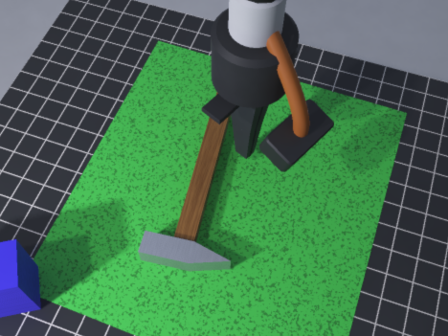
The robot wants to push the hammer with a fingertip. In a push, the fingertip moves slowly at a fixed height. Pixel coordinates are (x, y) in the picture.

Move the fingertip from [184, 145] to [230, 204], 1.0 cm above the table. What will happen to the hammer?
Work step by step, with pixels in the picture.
In the picture, it goes mostly down.
The center of mass is at [182, 237].
The push's line passes right of the center of mass.
Pushing down, right of the center of mass, turns it clockwise.
Answer: It slides, and turns clockwise by about 40° (seen from above).
